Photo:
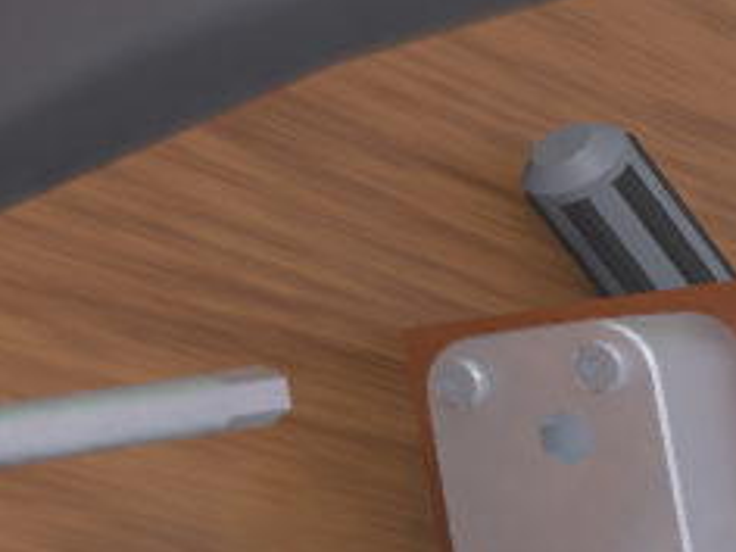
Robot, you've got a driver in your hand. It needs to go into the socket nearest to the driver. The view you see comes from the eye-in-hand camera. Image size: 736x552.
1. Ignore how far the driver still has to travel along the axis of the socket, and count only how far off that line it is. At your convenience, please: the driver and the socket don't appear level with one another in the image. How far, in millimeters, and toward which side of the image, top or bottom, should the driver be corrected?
Toward the bottom, 8.6 mm
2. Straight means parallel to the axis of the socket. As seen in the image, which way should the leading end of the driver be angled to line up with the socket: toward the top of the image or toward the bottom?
bottom
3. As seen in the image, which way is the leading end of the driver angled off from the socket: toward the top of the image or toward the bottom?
top
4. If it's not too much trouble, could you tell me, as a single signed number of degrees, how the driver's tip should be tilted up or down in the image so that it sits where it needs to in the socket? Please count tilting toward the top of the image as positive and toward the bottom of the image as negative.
-2°
